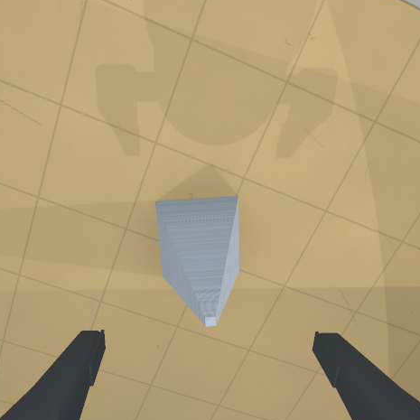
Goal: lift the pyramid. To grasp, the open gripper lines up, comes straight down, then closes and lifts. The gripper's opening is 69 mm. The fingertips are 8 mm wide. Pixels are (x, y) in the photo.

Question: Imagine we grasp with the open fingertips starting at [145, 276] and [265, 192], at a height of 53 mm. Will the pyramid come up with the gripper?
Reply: No.
